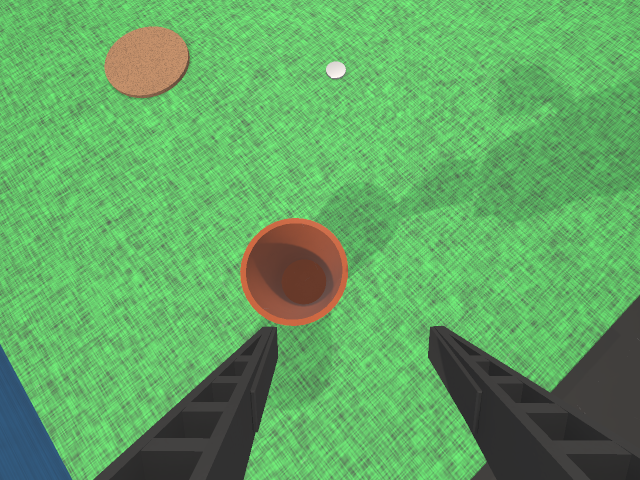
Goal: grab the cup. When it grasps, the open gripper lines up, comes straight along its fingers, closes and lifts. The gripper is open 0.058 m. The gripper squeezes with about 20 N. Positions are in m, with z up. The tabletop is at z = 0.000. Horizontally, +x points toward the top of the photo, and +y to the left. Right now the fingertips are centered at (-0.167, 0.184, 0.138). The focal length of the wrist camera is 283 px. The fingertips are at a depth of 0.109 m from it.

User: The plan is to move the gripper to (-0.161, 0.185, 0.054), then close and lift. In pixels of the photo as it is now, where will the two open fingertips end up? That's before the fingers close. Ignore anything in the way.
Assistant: (298, 318) and (383, 317)

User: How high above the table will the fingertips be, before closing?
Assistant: 0.054 m

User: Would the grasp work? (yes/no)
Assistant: no
